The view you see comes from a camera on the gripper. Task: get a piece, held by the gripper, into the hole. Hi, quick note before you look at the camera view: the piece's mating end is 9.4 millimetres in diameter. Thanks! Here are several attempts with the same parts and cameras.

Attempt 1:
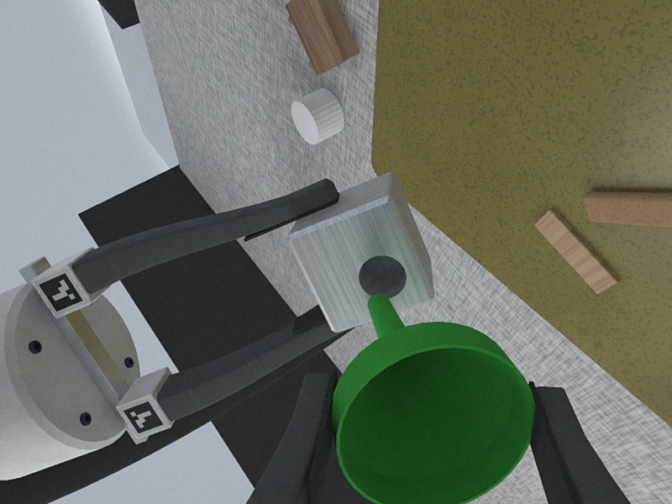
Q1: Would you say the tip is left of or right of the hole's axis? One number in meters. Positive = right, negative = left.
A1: -0.0004
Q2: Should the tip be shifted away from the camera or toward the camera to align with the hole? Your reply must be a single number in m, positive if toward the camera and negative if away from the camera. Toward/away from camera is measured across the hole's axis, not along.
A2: +0.0092
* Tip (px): (378, 303)
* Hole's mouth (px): (382, 277)
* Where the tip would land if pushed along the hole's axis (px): (378, 302)
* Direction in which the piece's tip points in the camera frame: [-0.13, -0.36, 0.93]

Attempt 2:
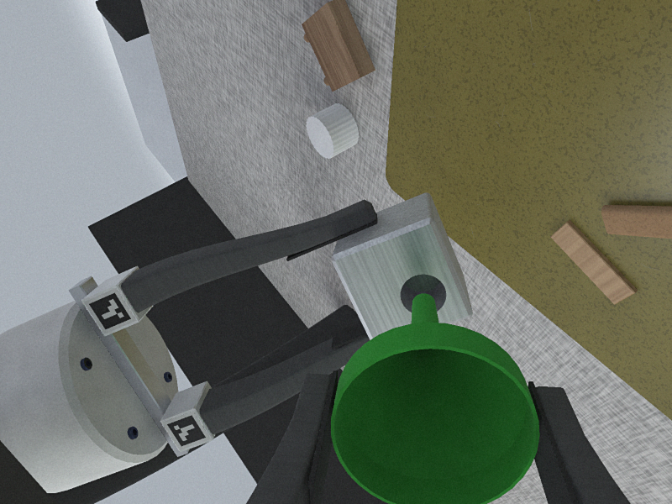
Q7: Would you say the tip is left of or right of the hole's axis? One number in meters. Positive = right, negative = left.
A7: 0.0000
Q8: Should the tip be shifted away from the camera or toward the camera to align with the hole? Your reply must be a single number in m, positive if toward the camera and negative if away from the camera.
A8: 0.0000
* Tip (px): (423, 303)
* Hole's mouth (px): (423, 295)
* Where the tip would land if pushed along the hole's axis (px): (423, 295)
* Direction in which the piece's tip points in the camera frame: [0.12, -0.36, 0.93]
